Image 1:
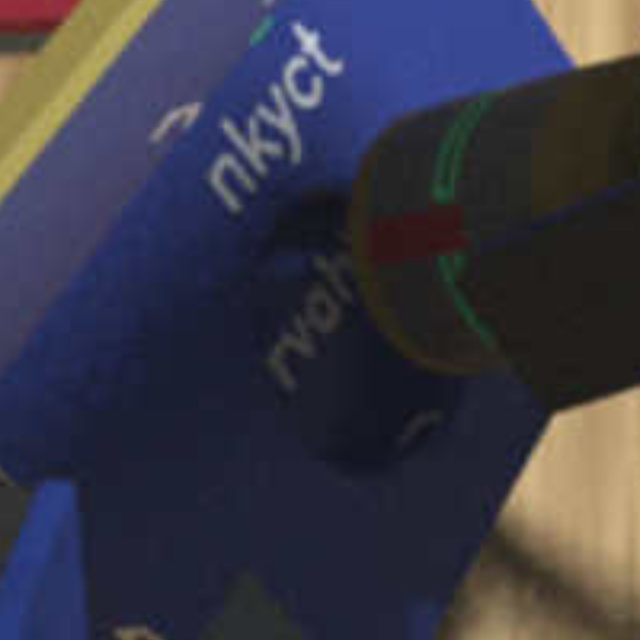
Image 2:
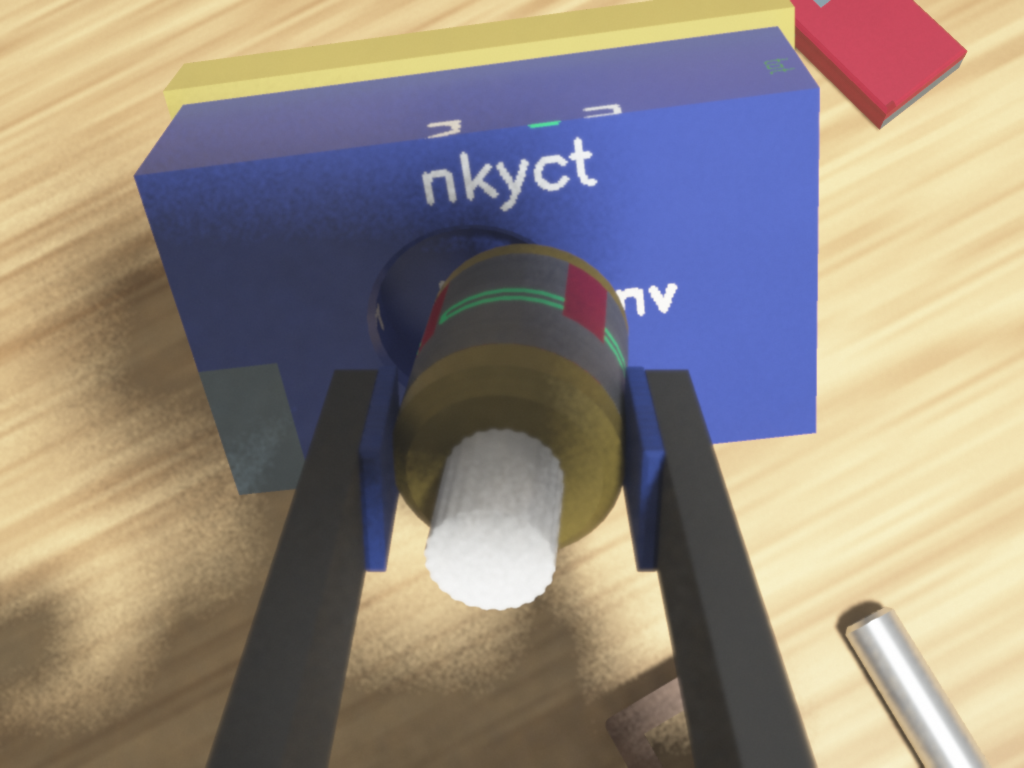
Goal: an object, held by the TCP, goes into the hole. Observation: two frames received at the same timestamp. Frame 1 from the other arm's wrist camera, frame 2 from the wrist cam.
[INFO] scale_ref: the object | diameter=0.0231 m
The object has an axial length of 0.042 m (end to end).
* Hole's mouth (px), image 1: (364, 329)
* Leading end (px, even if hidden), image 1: (436, 243)
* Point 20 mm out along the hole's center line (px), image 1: (536, 292)
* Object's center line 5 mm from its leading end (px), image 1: (475, 236)
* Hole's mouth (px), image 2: (473, 322)
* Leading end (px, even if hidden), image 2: (530, 325)
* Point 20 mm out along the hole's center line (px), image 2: (468, 413)
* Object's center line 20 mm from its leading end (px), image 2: (513, 421)
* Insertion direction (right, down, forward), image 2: [0.00, -0.54, 0.84]
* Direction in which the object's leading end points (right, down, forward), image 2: [0.10, -0.54, 0.84]
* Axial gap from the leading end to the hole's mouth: 6 mm
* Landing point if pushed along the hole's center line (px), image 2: (529, 300)
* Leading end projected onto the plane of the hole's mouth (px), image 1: (386, 255)

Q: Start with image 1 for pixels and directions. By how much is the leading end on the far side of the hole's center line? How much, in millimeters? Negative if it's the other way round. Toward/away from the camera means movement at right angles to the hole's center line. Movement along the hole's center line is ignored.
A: 5

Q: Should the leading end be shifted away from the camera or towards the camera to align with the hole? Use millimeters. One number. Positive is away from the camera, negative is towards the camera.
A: -5

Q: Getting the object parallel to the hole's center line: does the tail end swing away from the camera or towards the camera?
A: Away

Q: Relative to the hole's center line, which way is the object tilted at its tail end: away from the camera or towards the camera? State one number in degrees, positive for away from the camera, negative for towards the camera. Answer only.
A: -5

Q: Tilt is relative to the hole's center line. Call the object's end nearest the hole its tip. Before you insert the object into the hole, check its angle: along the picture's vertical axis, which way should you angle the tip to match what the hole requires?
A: Down

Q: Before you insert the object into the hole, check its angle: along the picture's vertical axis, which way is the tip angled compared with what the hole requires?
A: Up
